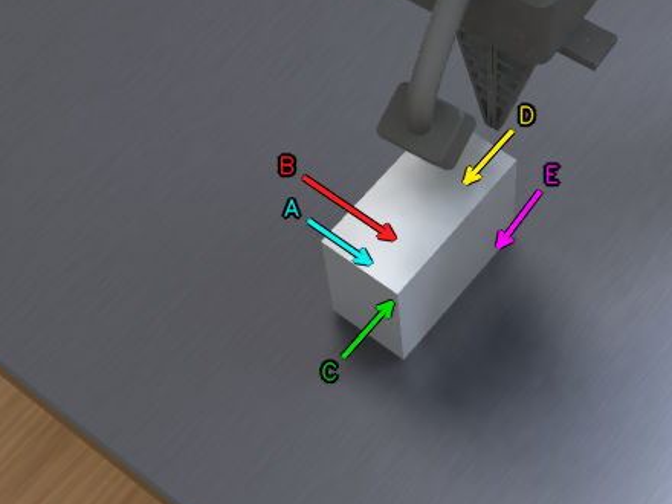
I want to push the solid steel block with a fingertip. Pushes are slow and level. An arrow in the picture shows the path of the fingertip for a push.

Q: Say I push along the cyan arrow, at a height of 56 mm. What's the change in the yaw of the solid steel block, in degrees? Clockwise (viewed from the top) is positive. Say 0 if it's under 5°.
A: -23

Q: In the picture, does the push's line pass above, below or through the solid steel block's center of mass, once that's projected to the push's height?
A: Below it

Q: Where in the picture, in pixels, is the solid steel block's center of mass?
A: [422, 237]

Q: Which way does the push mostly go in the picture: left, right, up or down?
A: right

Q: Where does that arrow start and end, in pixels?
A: From [309, 221] to [369, 262]
